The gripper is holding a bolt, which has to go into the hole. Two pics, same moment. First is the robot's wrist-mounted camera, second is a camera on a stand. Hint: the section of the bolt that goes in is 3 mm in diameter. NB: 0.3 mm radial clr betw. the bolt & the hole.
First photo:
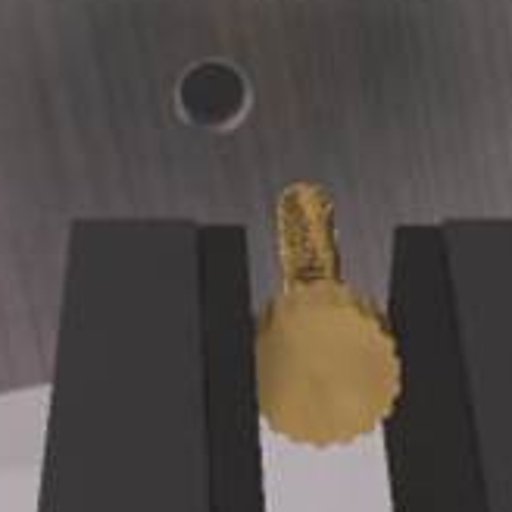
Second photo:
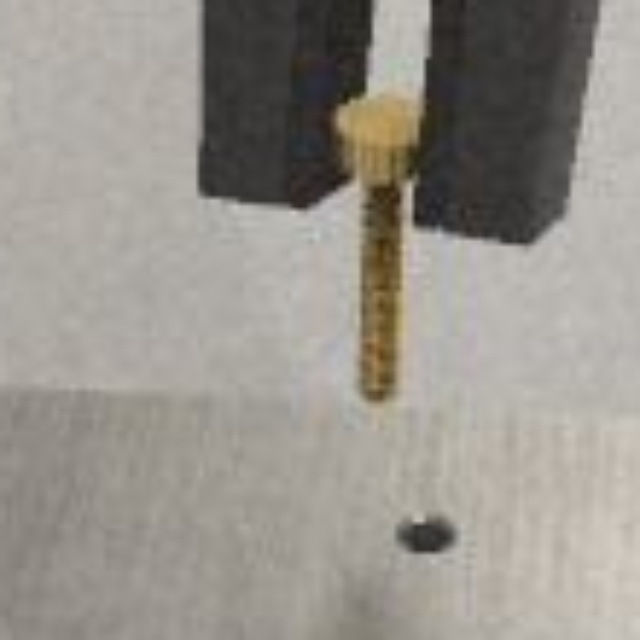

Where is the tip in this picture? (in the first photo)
(304, 208)
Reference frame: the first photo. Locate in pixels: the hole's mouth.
(213, 95)
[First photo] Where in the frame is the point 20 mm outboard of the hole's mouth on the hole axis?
(229, 215)
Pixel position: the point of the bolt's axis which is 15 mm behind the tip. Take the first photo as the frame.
(316, 313)
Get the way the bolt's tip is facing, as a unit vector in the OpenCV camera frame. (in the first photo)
[0.04, -0.33, 0.94]
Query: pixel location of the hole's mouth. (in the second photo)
(426, 533)
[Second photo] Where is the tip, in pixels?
(378, 393)
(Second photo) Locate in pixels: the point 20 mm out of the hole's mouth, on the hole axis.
(425, 298)
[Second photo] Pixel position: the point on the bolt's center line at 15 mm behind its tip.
(383, 215)
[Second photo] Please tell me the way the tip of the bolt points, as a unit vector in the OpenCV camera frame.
[-0.02, 0.88, 0.47]
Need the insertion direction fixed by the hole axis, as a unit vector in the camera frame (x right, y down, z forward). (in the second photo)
[0.02, 0.89, 0.46]
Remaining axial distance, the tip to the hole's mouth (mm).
9 mm
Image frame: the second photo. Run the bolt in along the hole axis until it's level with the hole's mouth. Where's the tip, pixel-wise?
(379, 492)
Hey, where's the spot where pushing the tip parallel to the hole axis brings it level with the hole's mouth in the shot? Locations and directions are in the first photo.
(292, 157)
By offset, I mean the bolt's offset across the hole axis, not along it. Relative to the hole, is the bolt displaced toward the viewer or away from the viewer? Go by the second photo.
Away from the viewer
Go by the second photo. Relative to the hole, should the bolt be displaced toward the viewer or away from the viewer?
Toward the viewer
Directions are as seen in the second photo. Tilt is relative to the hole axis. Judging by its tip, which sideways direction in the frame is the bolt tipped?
Left
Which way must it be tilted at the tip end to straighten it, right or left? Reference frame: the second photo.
right
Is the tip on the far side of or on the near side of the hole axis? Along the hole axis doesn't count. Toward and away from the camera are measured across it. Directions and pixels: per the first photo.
far side
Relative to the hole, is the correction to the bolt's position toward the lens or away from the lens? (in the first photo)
Toward the lens
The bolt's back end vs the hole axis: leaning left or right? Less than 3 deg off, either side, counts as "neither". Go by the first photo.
neither
